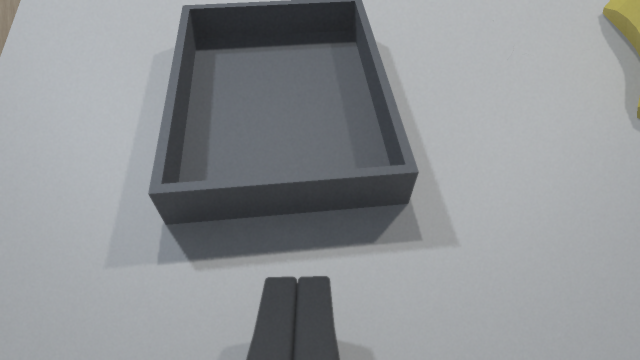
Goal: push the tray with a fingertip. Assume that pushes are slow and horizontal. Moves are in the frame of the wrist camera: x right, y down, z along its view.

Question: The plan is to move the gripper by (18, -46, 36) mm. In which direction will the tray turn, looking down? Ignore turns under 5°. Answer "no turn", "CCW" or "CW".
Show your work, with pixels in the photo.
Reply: The push goes from (298, 307) to (347, 166).
In the photo, it goes mostly up.
The center of mass is at (280, 97).
The push's line passes right of the center of mass.
Pushing up, right of the center of mass, turns it counterclockwise.
Answer: CCW

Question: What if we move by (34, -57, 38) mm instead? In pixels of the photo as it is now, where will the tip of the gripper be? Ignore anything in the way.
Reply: (384, 141)

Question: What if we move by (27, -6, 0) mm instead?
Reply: (381, 288)

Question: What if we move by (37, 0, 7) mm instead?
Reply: (409, 300)

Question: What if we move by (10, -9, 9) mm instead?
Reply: (327, 271)

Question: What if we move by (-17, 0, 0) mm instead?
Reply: (244, 307)

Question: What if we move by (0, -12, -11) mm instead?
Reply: (296, 278)
